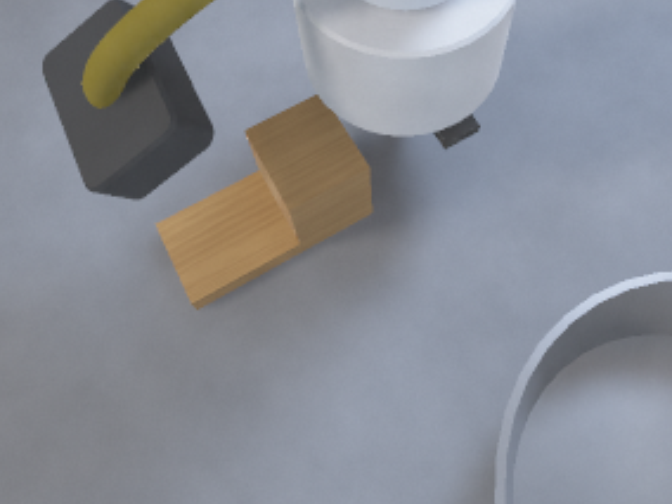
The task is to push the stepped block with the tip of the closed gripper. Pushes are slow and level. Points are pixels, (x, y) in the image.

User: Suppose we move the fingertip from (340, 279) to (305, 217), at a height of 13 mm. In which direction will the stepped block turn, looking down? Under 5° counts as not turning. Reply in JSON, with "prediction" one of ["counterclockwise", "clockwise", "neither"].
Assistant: {"prediction": "neither"}
